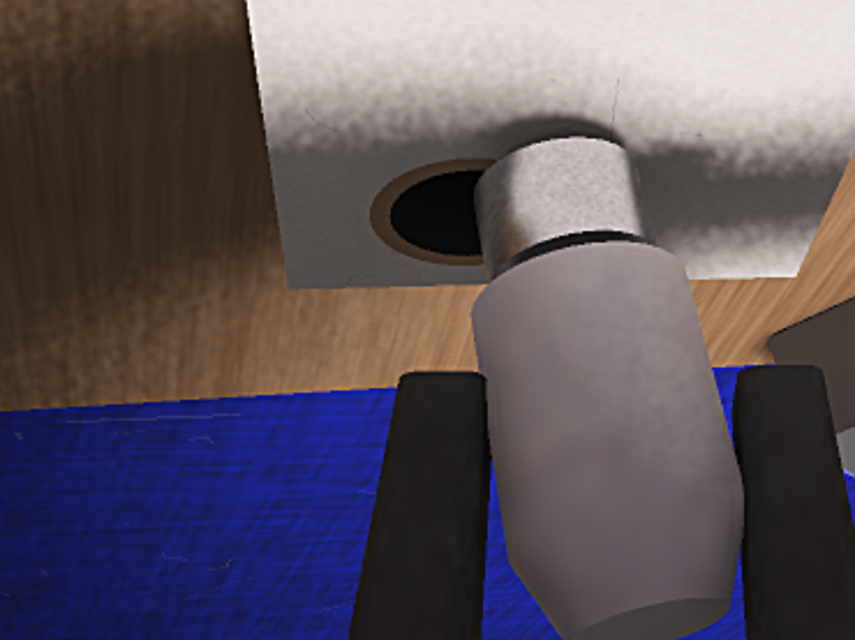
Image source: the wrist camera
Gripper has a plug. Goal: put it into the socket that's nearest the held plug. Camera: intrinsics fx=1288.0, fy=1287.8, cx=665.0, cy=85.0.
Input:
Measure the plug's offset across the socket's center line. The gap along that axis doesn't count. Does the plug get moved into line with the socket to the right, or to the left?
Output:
left

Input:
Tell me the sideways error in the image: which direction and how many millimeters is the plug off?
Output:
Right, 7.8 mm

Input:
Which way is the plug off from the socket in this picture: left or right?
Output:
right

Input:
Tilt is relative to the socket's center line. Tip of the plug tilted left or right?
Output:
Left

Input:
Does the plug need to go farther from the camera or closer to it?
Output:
Farther from the camera, by 8.7 mm.

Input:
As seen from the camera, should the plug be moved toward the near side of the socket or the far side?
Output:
far
